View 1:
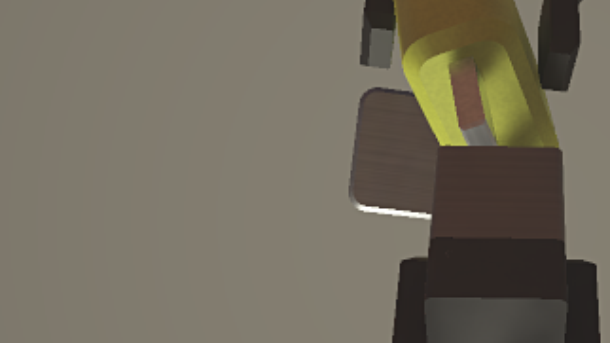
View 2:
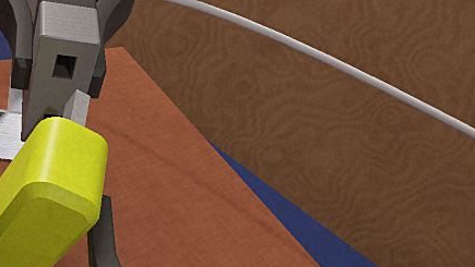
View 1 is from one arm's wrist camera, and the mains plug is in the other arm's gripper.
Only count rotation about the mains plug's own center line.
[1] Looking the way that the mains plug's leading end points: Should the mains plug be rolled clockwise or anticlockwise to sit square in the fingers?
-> anticlockwise
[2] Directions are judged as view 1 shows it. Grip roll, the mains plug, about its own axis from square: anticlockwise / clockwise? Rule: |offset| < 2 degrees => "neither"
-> anticlockwise
